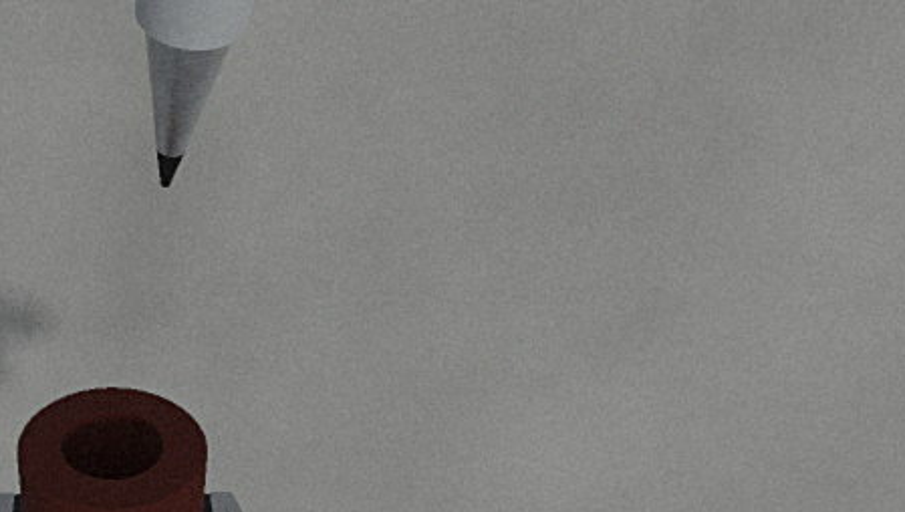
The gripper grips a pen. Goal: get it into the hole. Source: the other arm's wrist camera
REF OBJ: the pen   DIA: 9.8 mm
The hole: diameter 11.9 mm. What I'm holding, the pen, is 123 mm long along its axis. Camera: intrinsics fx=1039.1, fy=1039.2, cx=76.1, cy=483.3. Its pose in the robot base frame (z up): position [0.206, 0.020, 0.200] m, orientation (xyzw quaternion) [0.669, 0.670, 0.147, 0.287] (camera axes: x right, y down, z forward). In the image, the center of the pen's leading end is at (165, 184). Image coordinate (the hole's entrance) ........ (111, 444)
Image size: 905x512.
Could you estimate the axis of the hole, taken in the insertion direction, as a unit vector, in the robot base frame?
[0.99, -0.06, -0.13]
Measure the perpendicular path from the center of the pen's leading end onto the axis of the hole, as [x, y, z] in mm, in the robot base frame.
[0.8, -4.3, 7.9]
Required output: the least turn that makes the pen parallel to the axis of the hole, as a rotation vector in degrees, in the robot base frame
[0, -14, 7]
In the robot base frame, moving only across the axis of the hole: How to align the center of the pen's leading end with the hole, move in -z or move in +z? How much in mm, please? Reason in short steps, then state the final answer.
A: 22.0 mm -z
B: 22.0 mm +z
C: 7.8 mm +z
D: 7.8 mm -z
Move right ≈ -5.3 mm, along [0.04, 0.99, -0.13]
Move away from the camera ≈ -7.3 mm, along [-0.14, -0.13, -0.98]
z: -5.3 × -0.13 + -7.3 × -0.98 = 7.8 mm
Answer: C
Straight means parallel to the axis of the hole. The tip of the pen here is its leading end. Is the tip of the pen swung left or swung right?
It's swung left.
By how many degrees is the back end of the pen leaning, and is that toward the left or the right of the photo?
5°, toward the right.
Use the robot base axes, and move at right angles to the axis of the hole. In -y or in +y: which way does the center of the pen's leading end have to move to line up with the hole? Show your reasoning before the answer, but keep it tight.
Move right ≈ -5.3 mm, along [0.04, 0.99, -0.13]
Move away from the camera ≈ -7.3 mm, along [-0.14, -0.13, -0.98]
y: -5.3 × 0.99 + -7.3 × -0.13 = -4.3 mm
Answer: -y
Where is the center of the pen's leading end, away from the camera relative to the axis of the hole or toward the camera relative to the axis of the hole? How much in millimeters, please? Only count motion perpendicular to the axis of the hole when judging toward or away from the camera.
Away, 7.3 mm
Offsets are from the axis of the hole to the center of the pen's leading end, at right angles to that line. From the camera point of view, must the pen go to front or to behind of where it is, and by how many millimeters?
To front, 7.3 mm
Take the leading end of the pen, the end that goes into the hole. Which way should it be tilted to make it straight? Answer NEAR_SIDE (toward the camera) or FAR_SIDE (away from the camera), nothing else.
NEAR_SIDE
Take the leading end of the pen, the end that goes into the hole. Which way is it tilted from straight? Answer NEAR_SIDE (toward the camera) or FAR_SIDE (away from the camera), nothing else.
FAR_SIDE
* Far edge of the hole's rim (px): (113, 411)
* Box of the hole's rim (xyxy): [60, 411, 163, 479]
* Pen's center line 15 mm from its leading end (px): (185, 54)
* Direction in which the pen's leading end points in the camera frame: [-0.05, 0.52, 0.85]
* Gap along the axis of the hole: 28.8 mm
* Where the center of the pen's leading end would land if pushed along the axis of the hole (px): (157, 404)
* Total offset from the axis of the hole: 9.0 mm
